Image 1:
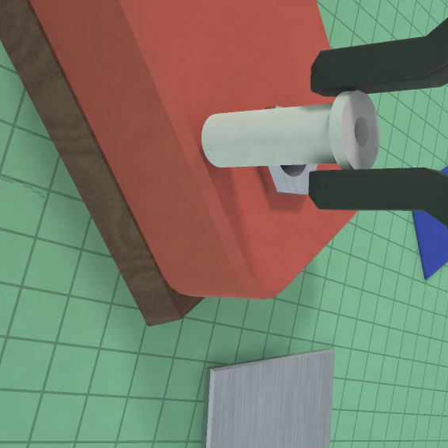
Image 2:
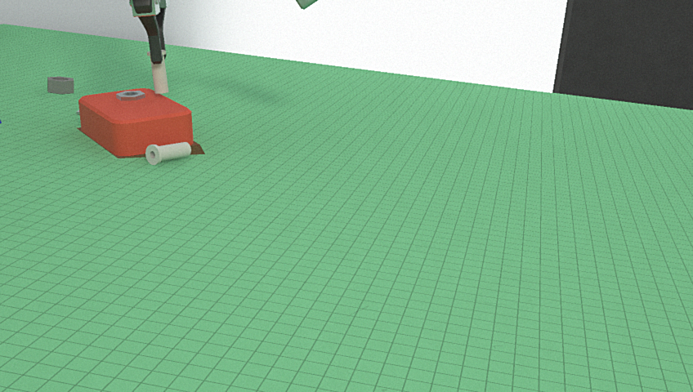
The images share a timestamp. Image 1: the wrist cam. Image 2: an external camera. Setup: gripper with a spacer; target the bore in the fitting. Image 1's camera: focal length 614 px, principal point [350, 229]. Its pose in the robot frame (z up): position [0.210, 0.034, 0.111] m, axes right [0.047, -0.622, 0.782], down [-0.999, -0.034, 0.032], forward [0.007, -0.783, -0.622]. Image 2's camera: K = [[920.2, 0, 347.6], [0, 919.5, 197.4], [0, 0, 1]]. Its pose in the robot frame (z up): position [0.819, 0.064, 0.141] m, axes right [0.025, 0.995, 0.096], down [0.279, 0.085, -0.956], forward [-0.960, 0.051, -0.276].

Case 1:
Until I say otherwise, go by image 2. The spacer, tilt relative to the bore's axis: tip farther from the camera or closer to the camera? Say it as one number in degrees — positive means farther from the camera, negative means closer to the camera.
-3
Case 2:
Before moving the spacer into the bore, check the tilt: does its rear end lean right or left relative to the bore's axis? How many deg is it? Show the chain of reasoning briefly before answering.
Tip at [161, 92]
10 mm back along its center line: [159, 77]
If it were straight, that would be at [160, 77]
The difference has a component of 0.9 px left
At about 1.58 px/mm, that's 0.9 / 1.58 = 0.6 mm
Its rear end leans asin(0.6 / 10) = 3° that way, so its tip points right
So: Left, 3 degrees
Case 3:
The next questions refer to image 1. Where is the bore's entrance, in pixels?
[292, 151]
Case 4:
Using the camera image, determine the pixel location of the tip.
[219, 140]
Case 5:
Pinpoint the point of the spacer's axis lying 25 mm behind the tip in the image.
[352, 132]
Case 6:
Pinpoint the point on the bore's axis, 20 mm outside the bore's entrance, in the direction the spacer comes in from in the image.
[382, 140]
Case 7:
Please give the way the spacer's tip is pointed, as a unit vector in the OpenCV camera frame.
[-0.88, -0.02, 0.48]
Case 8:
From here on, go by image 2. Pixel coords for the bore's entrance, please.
[130, 93]
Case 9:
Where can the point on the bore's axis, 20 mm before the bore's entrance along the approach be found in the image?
[127, 63]
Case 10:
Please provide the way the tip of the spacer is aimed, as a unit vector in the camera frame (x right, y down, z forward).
[0.07, 0.95, 0.30]
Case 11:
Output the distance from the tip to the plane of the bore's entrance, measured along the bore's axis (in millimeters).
0.5 mm
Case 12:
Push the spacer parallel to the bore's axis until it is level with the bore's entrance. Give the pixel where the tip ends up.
[161, 93]
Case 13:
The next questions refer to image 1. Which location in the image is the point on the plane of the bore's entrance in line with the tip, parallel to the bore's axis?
[217, 141]
